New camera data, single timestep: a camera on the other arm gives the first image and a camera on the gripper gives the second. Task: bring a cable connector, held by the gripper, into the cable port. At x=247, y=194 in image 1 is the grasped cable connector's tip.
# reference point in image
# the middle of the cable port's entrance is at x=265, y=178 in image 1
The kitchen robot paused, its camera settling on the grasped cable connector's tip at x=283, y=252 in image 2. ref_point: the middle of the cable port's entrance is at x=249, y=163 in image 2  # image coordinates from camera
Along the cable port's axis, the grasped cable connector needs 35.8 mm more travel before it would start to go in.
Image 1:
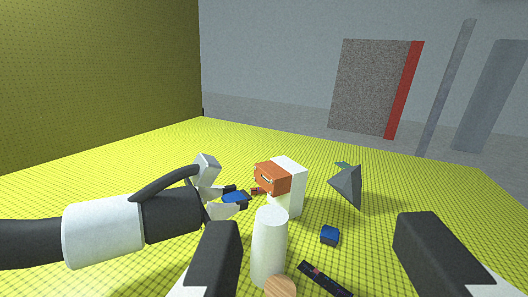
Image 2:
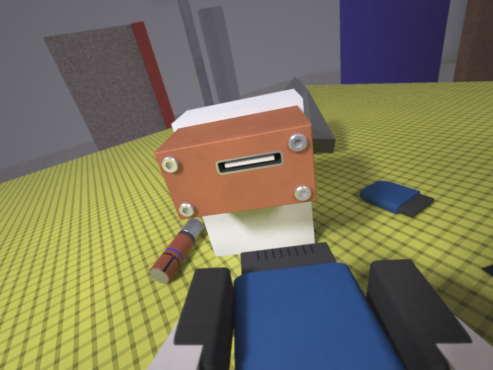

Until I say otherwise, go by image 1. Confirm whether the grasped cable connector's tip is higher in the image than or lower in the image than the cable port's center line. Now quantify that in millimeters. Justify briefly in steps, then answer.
Tip at x=247, y=194, cable port at x=265, y=178
Gap along the axis ≈ 35.8 mm
Pushed straight in, it lands at x=267, y=188
Its miss has a component of 9.9 px toward the bottom of the picture
Scale that way ≈ 0.63 px/mm
Offset = 9.9 / 0.63 = 15.7 mm
=> lower, 15.7 mm
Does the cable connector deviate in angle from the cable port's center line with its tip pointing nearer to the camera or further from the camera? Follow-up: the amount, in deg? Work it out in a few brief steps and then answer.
If it were straight, the cable connector would be seen about 65° from end-on
It's seen about 61° from end-on
Its tail end leans 65 - 61 = 4° nearer to the camera, so its tip points further from the camera
=> further, 4°
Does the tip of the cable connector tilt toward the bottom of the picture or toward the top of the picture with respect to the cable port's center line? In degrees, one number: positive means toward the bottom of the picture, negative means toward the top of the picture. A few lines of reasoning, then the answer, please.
Tip at x=247, y=194
30 mm back along its center line: x=230, y=200
If it were straight, that would be at x=229, y=199
The difference has a component of 1.2 px toward the bottom of the picture
At about 0.71 px/mm, that's 1.2 / 0.71 = 1.7 mm
Its tail end leans asin(1.7 / 30) = 3° that way, so its tip points toward the top of the picture
=> -3
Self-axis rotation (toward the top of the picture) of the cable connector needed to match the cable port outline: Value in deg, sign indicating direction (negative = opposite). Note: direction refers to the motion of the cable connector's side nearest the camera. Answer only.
4
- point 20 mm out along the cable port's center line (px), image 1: x=254, y=181
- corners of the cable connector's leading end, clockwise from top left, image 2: x=239, y=251, x=326, y=240, x=326, y=252, x=241, y=262
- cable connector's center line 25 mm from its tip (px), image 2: x=308, y=342
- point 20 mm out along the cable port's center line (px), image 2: x=247, y=188
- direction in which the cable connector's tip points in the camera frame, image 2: [-0.04, -0.46, 0.89]
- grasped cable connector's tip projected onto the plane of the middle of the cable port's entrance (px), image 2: x=275, y=189
